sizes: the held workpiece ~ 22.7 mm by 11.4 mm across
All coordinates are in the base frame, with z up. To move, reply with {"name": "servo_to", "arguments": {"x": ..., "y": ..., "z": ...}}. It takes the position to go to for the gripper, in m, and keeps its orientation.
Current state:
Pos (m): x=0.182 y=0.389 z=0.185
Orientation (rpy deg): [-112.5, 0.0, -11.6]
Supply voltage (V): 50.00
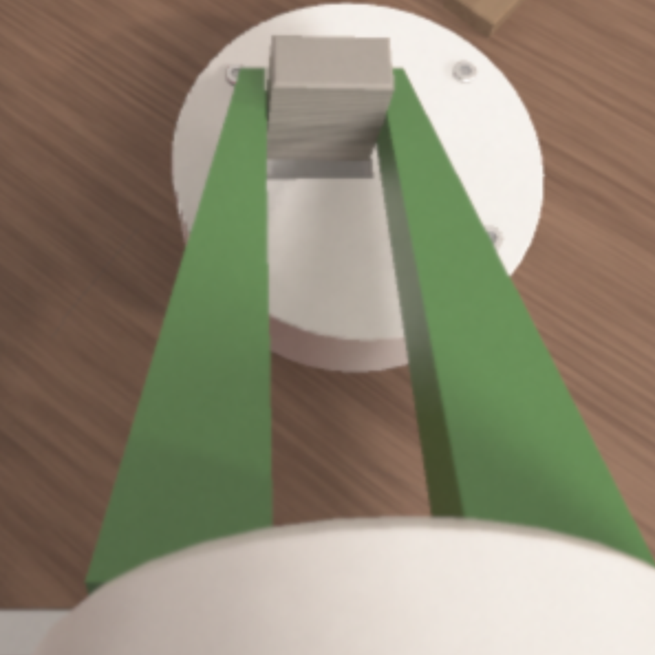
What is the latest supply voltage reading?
50.00 V
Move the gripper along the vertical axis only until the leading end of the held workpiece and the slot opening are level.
{"name": "servo_to", "arguments": {"x": 0.182, "y": 0.389, "z": 0.177}}
